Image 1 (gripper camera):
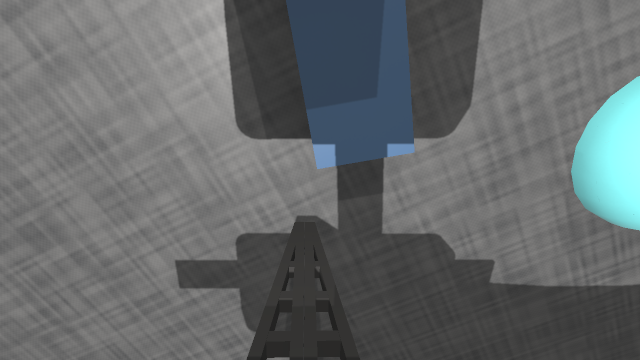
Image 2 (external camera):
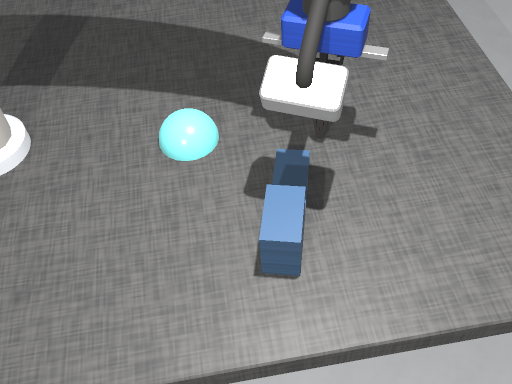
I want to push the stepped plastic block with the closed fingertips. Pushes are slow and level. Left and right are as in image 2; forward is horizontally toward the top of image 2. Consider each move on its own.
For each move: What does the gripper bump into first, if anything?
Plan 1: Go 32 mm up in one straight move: Nothing
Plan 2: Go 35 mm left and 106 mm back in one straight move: The stepped plastic block
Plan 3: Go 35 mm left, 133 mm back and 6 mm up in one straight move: The stepped plastic block
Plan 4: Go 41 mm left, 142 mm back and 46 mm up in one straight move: The stepped plastic block
